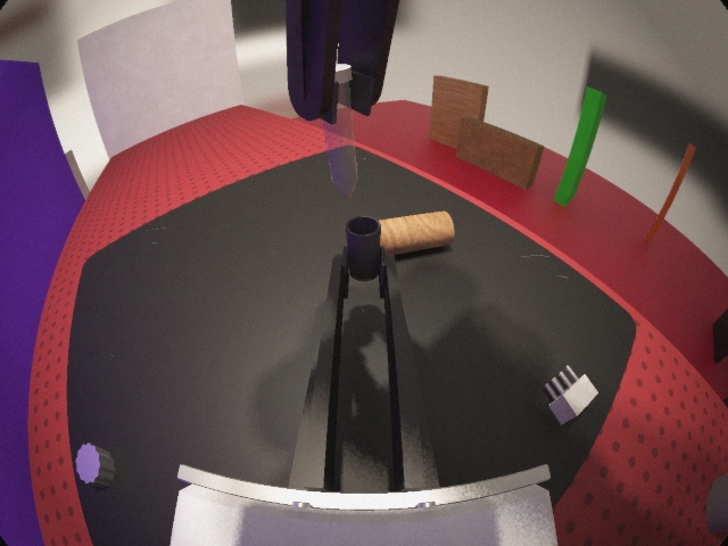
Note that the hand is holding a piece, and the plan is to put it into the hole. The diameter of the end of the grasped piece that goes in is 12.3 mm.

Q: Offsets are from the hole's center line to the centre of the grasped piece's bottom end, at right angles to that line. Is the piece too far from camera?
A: Yes

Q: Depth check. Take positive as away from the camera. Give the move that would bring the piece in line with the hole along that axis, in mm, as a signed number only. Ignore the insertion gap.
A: -9.1

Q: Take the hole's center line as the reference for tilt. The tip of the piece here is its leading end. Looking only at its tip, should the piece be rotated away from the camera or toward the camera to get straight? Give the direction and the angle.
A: Toward the camera, 9°

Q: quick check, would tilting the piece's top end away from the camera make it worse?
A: no

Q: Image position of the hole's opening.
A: [363, 225]

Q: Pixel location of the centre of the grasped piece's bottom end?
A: [347, 197]

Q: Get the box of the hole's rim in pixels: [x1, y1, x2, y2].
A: [348, 217, 378, 234]

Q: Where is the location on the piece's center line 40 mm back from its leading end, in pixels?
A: [338, 125]

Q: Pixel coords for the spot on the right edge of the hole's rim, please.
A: [378, 224]

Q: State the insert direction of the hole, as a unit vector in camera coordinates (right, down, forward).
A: [0.02, 0.70, 0.71]

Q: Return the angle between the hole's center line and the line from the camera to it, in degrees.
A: 54 degrees

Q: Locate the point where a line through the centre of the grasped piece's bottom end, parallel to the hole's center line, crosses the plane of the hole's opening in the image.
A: [348, 216]

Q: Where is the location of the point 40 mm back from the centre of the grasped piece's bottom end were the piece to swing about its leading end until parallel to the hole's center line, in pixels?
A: [342, 120]
